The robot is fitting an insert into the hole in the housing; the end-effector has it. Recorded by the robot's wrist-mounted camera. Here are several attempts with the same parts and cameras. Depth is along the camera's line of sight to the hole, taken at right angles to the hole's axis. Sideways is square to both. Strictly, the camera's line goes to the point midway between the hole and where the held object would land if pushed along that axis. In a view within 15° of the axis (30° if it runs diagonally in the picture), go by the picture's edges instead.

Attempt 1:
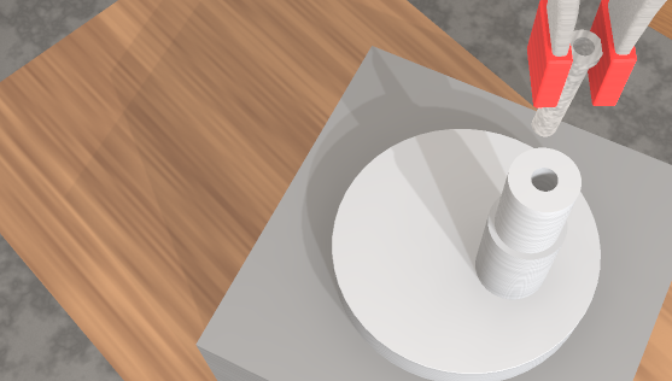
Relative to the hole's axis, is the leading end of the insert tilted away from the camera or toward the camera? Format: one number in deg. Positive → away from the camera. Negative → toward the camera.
1

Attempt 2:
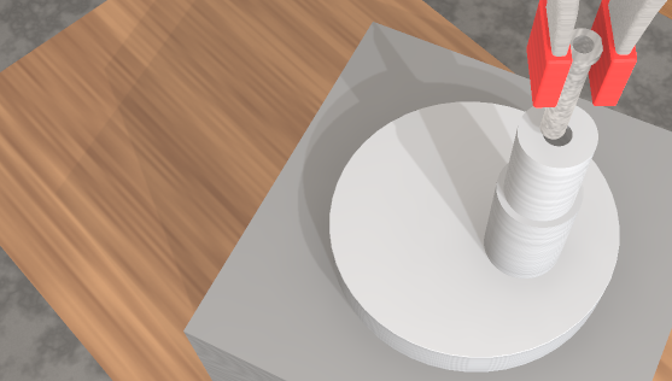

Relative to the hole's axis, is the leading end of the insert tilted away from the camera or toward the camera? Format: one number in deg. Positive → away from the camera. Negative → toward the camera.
2

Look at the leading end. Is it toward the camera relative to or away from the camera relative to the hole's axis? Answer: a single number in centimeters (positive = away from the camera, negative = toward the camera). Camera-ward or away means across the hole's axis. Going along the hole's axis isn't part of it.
-0.1

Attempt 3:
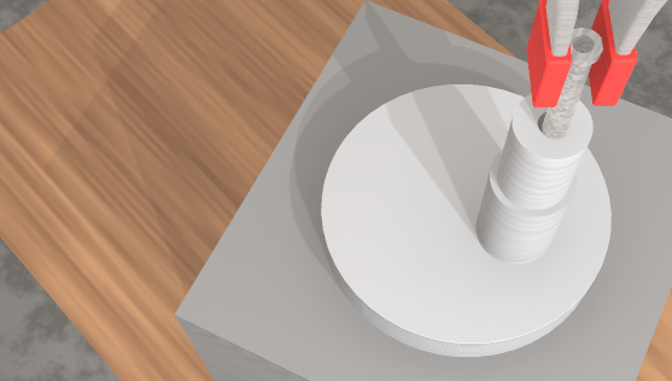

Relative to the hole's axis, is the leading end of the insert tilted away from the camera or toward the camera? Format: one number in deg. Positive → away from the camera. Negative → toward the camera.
0

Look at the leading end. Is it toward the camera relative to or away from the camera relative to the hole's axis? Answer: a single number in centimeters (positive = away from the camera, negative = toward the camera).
-0.1

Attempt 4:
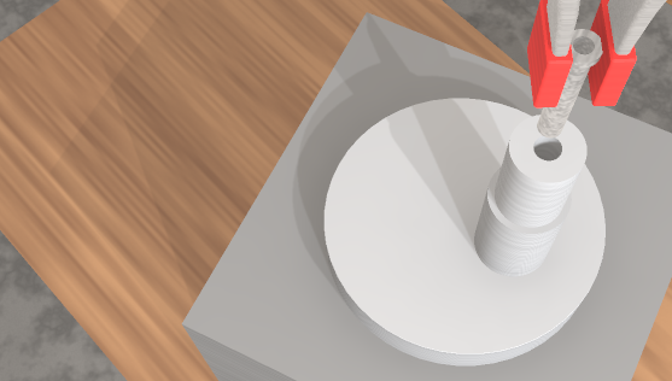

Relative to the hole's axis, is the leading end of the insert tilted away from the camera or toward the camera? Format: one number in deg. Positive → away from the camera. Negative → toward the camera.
-1

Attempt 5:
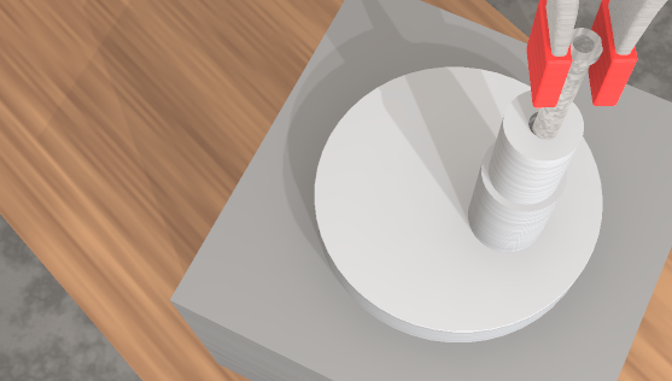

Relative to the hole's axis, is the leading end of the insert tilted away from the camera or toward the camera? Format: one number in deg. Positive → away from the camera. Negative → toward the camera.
-6

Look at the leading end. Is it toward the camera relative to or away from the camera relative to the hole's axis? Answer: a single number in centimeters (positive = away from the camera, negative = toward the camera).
-0.2

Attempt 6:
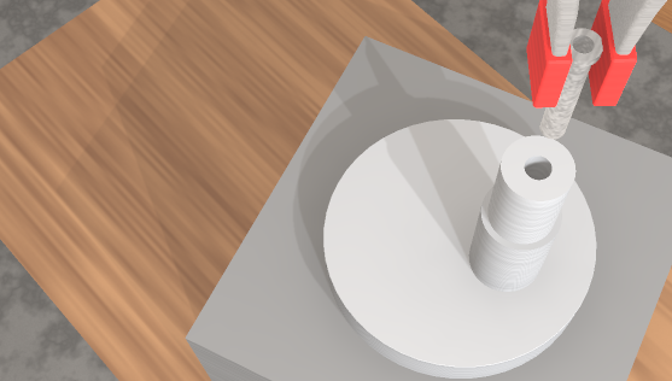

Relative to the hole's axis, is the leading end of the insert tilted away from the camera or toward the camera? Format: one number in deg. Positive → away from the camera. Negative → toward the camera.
0

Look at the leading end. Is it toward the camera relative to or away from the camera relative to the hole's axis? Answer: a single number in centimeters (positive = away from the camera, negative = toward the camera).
0.0

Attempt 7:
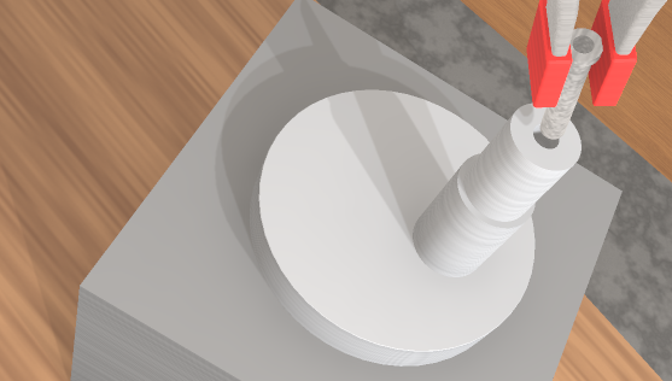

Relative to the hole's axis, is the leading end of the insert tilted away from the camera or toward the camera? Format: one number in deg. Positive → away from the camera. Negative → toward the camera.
14

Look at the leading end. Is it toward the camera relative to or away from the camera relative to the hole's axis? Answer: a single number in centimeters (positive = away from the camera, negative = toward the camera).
-0.1

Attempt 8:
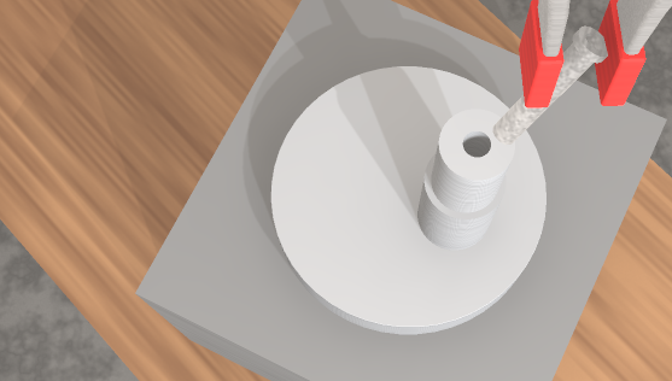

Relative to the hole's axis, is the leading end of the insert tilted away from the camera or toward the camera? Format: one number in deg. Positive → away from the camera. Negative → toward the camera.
-27

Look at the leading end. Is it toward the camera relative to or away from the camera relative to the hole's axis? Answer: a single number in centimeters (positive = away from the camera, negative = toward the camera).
-0.2
